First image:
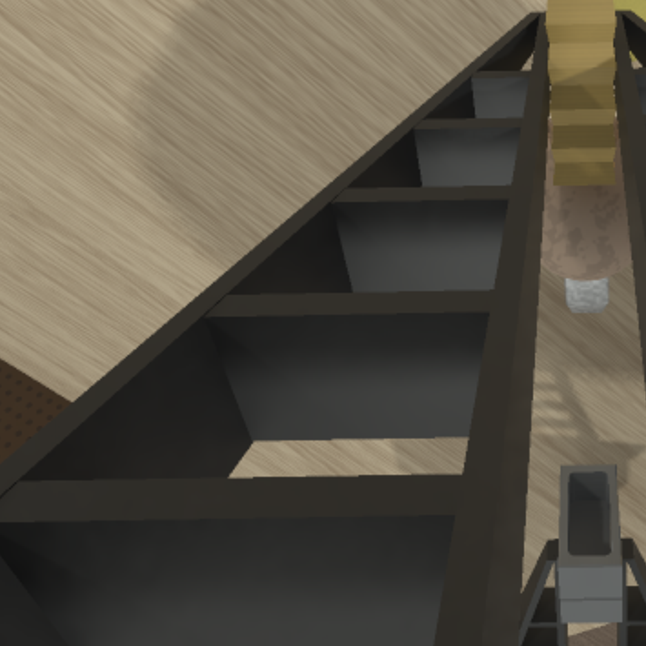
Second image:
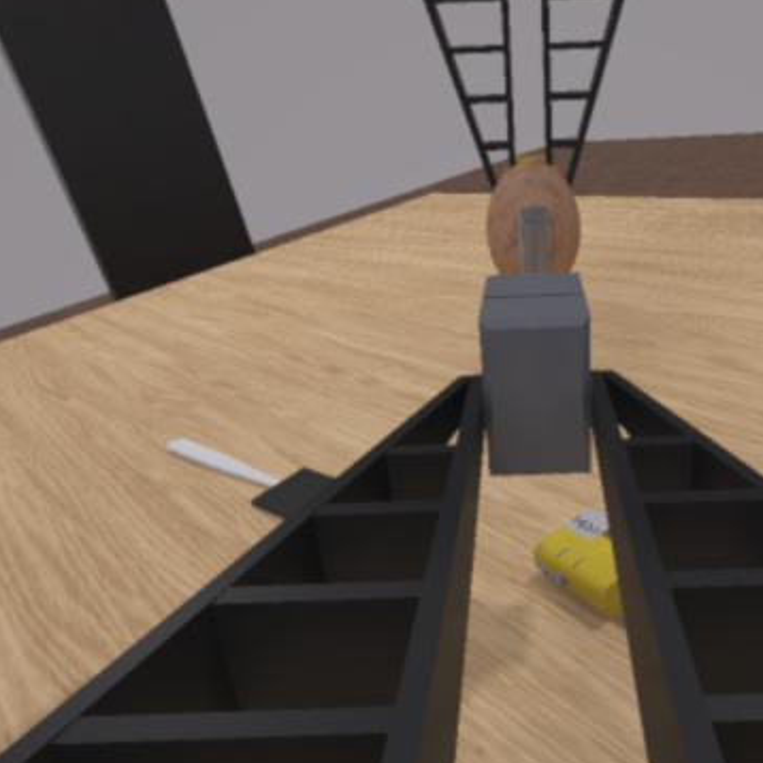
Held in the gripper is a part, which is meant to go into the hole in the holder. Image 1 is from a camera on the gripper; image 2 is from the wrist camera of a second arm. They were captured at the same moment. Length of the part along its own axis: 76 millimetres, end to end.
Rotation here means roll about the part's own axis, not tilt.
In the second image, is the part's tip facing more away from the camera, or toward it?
Toward
